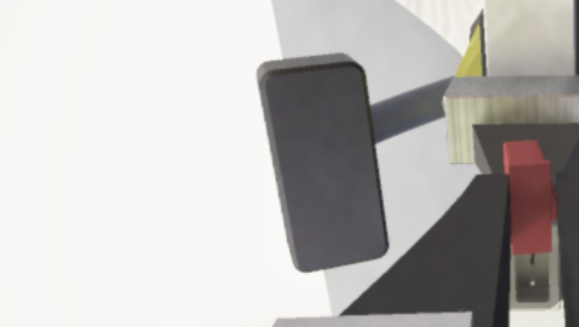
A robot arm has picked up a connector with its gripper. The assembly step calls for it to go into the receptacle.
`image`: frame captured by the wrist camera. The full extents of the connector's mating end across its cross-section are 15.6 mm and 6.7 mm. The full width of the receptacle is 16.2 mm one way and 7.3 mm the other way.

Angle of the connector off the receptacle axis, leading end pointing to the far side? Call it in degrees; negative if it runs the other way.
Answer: +3
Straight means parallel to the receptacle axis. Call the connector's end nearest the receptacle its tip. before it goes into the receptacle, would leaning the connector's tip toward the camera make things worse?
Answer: no
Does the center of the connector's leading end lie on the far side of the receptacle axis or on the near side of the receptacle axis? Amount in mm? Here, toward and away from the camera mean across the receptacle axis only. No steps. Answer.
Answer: near side, 20.7 mm
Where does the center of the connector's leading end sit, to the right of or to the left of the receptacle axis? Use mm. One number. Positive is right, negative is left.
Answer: -3.7
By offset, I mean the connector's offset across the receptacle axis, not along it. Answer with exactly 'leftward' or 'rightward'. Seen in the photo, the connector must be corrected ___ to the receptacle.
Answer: rightward
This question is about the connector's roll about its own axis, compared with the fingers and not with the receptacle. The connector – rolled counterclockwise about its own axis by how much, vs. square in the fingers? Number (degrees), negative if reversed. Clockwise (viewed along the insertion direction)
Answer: 0
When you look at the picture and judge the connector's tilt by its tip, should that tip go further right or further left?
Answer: The tip should go further right.
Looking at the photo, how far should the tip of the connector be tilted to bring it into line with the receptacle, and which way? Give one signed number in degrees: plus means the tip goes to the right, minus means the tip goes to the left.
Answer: 8°
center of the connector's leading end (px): (522, 178)
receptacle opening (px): (531, 269)
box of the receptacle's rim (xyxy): [512, 235, 549, 302]
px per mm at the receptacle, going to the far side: 4.2
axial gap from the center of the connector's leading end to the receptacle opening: 0.9 mm
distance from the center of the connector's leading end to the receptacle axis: 21.0 mm
